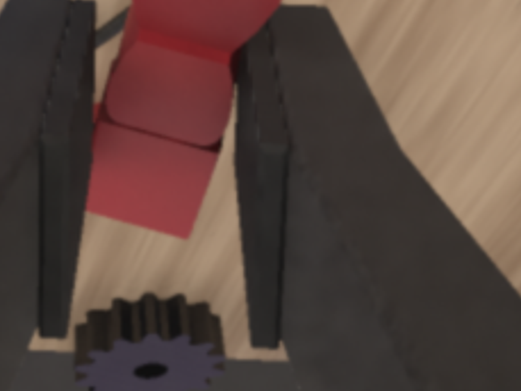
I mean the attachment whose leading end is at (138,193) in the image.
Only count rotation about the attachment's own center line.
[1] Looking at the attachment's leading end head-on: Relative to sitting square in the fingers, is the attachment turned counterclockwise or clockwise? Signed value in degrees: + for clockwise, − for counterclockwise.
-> -9.0
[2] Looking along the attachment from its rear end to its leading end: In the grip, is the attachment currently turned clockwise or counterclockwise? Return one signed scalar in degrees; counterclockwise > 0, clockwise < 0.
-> -9.0
